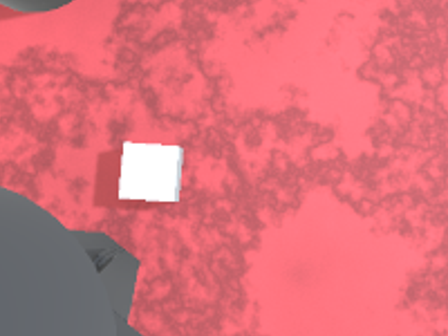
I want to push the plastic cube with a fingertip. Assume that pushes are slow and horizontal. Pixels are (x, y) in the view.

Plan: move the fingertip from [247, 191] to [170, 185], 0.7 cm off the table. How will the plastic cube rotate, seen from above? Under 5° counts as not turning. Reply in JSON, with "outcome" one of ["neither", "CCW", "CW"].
{"outcome": "CW"}
